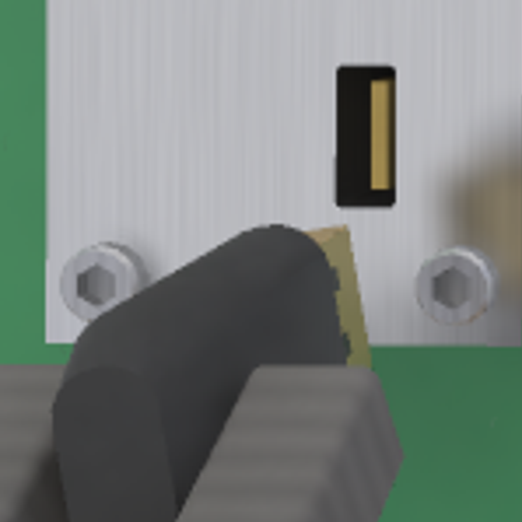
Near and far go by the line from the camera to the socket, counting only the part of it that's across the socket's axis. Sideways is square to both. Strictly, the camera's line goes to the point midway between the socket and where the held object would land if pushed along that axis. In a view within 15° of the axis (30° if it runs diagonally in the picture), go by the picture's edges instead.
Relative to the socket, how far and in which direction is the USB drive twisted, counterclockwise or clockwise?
It's twisted 9.0° counterclockwise.
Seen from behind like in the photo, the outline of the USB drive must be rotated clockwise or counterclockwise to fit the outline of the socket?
clockwise
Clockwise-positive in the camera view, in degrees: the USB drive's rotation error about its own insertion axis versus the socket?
-9.0°
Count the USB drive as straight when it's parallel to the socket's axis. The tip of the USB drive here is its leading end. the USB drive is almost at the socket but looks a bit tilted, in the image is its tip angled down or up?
its tip is angled up.
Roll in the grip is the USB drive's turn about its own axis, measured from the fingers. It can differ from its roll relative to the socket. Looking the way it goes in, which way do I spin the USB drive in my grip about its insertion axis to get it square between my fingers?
Clockwise
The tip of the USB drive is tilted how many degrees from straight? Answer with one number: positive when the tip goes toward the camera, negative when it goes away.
-5.5°
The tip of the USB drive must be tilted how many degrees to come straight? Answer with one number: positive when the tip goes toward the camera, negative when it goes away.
+5.5°
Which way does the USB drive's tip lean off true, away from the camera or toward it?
Away
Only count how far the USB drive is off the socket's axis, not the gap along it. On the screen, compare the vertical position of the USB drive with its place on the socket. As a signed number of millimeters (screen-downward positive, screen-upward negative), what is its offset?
+11.8 mm
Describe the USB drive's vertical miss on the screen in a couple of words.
Too far down
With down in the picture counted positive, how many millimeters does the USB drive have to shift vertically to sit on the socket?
-11.8 mm
